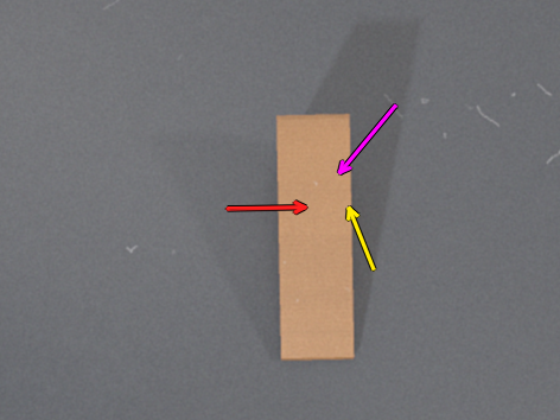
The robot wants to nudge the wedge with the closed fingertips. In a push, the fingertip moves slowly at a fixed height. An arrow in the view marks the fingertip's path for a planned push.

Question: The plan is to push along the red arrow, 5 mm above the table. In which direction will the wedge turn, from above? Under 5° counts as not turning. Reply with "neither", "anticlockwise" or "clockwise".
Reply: clockwise
